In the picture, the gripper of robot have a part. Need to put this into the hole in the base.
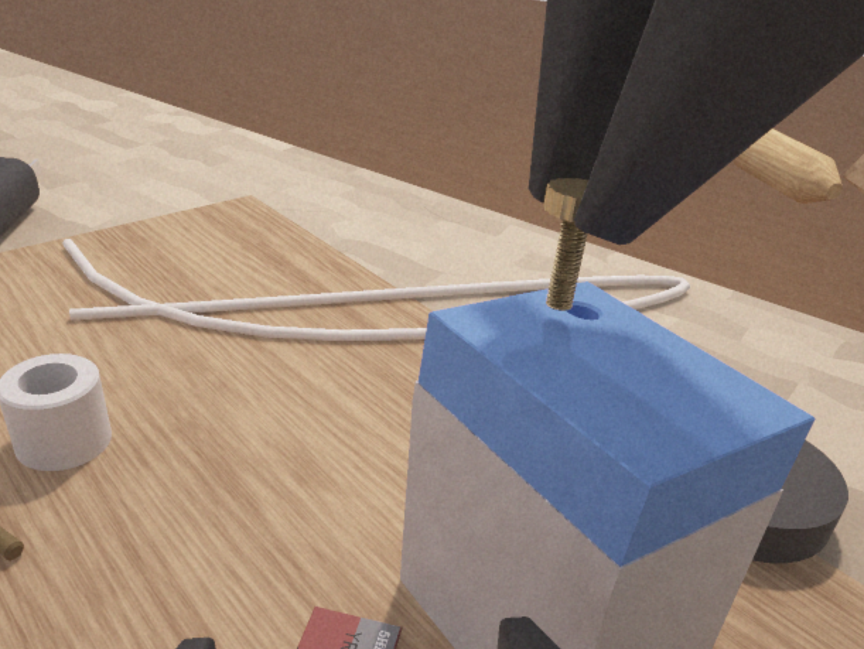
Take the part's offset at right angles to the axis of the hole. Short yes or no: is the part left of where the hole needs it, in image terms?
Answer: Yes
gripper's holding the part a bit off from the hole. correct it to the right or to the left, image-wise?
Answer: to the right
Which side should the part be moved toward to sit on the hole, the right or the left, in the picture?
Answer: right
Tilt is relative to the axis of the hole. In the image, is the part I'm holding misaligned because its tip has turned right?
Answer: Yes
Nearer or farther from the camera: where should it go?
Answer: farther
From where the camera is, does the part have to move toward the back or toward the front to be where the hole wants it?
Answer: back
